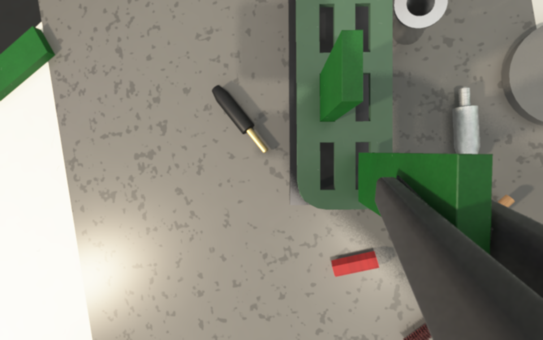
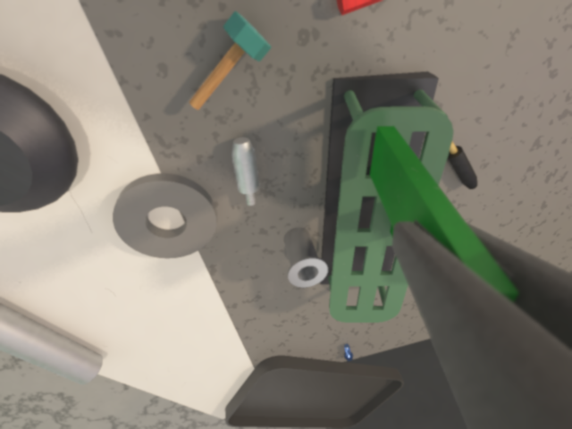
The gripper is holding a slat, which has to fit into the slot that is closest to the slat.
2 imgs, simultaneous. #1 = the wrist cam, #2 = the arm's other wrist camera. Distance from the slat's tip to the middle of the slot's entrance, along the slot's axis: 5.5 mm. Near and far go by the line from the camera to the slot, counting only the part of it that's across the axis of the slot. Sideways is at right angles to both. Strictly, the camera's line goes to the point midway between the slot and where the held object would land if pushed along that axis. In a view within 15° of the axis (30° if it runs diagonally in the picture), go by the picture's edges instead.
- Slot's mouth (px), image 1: (363, 165)
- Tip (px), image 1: (365, 177)
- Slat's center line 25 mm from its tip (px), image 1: (381, 182)
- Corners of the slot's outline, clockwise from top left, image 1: (355, 141), (370, 141), (370, 189), (355, 189)
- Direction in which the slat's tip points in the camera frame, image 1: [0.04, -0.06, 1.00]
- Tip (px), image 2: (381, 151)
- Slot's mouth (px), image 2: (376, 156)
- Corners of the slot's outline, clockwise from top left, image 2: (371, 132), (389, 131), (380, 178), (364, 178)
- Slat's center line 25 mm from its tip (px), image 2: (398, 181)
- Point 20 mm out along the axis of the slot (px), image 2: (386, 180)
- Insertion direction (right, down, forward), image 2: [0.01, -0.61, 0.79]
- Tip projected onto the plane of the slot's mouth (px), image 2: (378, 145)
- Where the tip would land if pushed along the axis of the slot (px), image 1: (362, 176)
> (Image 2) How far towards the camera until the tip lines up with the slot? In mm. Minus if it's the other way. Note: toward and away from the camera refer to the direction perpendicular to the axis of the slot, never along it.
-4.4
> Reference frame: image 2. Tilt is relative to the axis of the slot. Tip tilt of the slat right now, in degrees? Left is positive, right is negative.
+2.0°
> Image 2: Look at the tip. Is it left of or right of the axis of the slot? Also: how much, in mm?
2.7 mm right
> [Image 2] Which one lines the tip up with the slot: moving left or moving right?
Left
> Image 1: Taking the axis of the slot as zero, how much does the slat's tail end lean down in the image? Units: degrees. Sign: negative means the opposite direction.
1.8
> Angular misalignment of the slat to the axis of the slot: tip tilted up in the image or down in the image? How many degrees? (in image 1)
1.8° up
